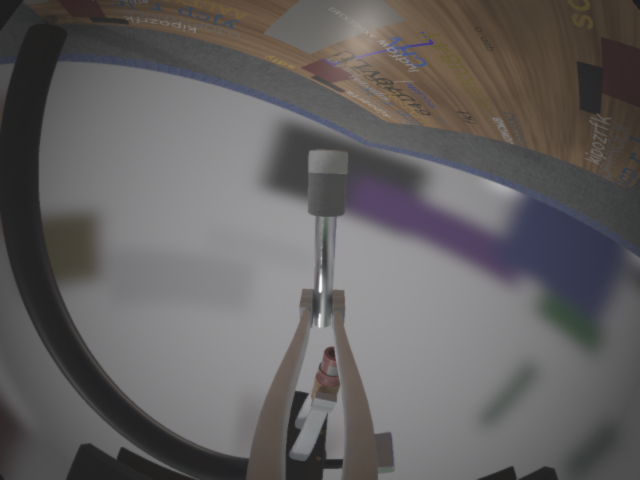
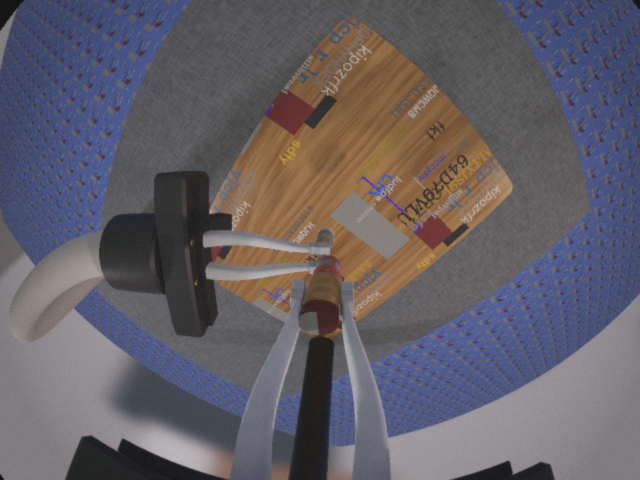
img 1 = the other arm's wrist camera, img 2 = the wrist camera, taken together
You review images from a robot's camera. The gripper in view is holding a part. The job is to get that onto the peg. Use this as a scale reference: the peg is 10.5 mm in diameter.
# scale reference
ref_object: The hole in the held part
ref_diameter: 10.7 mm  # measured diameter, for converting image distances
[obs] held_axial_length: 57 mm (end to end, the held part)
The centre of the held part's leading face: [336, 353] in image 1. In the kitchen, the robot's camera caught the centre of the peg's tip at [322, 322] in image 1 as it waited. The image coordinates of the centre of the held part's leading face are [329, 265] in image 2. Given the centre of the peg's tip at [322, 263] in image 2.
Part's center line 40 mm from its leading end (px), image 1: [325, 391]
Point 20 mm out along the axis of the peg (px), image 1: [321, 347]
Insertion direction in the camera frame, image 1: [0.04, -0.94, -0.34]
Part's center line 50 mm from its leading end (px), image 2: [319, 314]
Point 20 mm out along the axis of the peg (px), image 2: [320, 272]
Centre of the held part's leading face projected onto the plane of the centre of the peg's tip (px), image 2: [329, 252]
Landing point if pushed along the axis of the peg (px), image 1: [338, 317]

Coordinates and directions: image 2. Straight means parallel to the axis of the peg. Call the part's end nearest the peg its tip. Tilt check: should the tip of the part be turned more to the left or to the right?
left

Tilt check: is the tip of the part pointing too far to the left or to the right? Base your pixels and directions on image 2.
right

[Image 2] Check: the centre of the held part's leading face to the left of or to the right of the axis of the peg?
Right

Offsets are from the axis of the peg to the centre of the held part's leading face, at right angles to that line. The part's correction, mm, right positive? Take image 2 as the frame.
-5.5 mm

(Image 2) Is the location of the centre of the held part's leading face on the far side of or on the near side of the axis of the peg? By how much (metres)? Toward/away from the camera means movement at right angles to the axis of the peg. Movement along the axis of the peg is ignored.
Near side, 0.0099 m

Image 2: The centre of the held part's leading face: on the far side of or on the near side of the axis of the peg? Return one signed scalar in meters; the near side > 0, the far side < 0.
+0.0099

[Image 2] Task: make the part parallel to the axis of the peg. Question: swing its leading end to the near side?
No
